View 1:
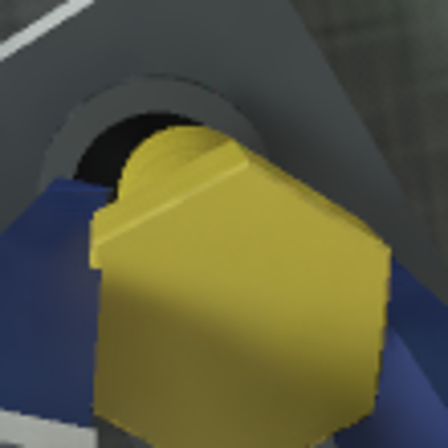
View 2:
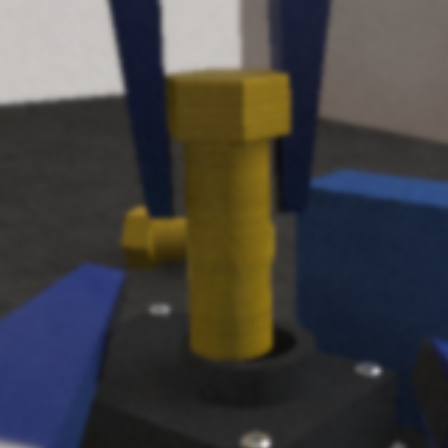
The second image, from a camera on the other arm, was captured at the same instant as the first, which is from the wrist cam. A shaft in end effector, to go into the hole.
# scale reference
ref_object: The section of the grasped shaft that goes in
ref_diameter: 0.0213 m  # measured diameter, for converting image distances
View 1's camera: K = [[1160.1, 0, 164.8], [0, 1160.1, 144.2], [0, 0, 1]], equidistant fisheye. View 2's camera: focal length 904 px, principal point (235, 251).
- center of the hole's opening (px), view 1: (157, 198)
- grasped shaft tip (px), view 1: (189, 195)
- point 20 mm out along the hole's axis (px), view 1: (163, 225)
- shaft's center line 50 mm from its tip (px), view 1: (219, 277)
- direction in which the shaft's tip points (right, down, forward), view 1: [-0.04, -0.13, 0.99]
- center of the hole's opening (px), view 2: (247, 341)
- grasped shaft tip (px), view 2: (231, 344)
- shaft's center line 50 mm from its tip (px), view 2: (226, 157)
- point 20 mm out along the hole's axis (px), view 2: (246, 269)
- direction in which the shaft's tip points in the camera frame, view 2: [0.02, 0.96, 0.29]
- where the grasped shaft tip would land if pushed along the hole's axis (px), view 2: (231, 344)
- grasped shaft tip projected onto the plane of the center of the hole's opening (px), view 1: (189, 195)
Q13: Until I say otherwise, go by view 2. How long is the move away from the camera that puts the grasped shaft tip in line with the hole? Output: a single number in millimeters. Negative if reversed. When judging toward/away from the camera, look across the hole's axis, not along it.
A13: +1.9
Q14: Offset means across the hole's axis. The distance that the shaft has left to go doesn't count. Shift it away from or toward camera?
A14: Away
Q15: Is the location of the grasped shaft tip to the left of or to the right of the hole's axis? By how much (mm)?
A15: left, 4.4 mm
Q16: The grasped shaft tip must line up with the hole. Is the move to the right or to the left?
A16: right
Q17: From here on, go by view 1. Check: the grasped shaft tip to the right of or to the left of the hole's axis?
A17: right
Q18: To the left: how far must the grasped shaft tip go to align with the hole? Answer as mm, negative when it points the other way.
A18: +4.8
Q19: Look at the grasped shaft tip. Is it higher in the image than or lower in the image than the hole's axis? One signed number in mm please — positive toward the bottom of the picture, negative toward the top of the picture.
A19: -0.4
